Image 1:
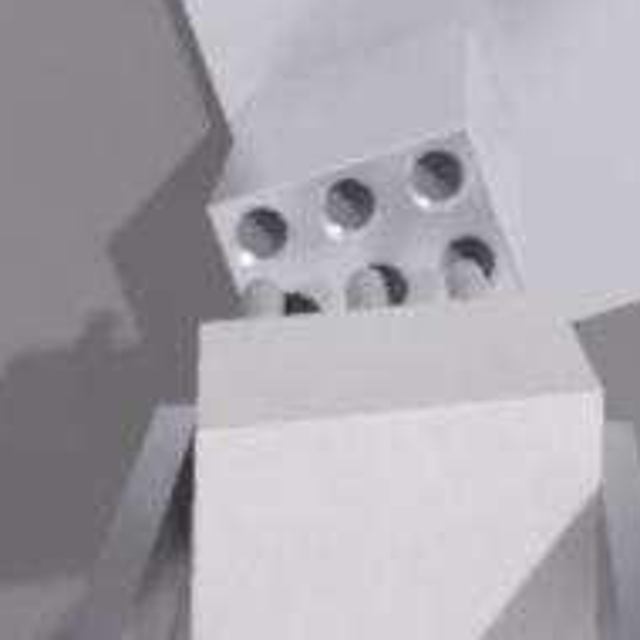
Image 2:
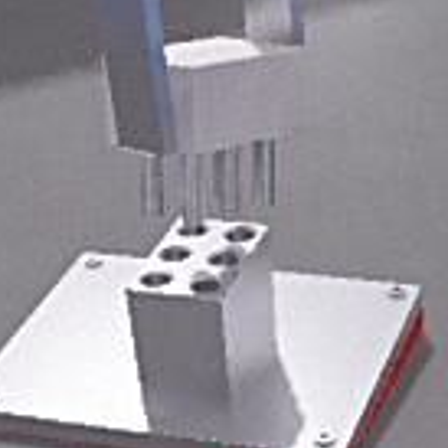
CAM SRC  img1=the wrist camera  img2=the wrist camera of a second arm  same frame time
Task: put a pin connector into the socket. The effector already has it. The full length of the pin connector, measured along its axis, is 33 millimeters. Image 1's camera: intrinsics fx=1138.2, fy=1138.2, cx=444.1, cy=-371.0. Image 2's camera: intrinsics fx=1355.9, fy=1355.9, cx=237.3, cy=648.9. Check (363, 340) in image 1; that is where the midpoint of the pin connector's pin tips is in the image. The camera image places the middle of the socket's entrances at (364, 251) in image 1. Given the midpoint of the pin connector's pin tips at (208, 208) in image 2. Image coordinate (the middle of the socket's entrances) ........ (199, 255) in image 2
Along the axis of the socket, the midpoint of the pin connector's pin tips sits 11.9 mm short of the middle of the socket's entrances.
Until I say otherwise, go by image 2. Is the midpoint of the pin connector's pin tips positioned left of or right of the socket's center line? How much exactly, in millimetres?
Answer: 3.3 mm right

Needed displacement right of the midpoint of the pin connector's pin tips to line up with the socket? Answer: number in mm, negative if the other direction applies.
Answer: -3.3

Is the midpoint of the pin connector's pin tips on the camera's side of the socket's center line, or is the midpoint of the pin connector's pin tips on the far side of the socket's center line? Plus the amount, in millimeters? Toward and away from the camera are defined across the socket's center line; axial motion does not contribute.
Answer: 1.5 mm to the camera's side

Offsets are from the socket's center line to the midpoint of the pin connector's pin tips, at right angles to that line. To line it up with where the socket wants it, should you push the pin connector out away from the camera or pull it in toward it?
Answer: Push out

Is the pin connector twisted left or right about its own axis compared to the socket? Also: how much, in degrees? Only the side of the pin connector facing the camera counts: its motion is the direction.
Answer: 21° left

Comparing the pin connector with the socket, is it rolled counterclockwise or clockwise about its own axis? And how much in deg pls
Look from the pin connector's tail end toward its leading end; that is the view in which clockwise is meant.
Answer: 21° clockwise

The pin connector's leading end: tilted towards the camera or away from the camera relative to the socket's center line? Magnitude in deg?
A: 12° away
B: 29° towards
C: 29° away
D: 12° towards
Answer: D

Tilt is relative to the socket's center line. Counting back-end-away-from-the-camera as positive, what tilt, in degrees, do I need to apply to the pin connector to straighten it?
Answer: -12 degrees

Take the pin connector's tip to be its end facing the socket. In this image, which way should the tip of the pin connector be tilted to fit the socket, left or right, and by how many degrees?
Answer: Right, 5 degrees

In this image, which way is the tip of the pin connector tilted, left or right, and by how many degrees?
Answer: Left, 5 degrees
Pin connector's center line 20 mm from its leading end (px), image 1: (385, 457)
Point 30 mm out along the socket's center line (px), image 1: (333, 428)
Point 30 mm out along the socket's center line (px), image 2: (186, 127)
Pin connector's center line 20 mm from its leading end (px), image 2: (207, 114)
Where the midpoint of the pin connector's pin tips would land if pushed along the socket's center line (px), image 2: (213, 257)
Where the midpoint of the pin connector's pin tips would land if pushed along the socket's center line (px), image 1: (373, 277)

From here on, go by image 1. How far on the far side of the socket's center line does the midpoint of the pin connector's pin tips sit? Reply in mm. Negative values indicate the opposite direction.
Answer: 3.2

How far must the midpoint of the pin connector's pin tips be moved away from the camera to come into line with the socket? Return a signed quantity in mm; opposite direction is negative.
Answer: -3.2
